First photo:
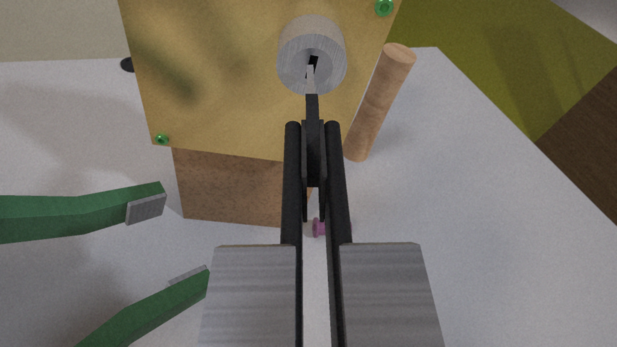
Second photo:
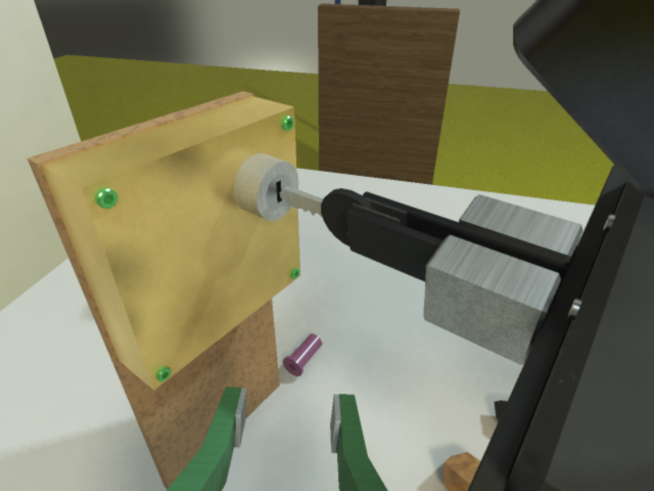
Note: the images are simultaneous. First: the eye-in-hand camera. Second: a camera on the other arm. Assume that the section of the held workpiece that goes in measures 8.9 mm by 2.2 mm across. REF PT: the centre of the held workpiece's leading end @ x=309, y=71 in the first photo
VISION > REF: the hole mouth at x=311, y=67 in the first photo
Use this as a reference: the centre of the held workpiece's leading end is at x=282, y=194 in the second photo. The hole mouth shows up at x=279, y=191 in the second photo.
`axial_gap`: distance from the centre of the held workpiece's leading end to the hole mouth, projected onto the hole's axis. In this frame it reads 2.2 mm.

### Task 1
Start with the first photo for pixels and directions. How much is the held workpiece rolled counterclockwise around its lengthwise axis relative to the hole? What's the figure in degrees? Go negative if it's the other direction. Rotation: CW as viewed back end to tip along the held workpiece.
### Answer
12
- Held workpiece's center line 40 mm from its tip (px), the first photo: x=312, y=157
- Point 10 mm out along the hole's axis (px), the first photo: x=311, y=84
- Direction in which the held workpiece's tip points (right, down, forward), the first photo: [-0.02, -0.78, 0.62]
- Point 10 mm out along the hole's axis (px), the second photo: x=297, y=199
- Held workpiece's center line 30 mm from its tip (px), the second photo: x=343, y=217
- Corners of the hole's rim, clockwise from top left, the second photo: x=275, y=182, x=280, y=179, x=282, y=200, x=277, y=203
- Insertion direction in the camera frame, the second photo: [-0.80, -0.35, 0.49]
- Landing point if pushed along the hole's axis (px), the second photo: x=277, y=192
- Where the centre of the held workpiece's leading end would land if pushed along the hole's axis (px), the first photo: x=309, y=67
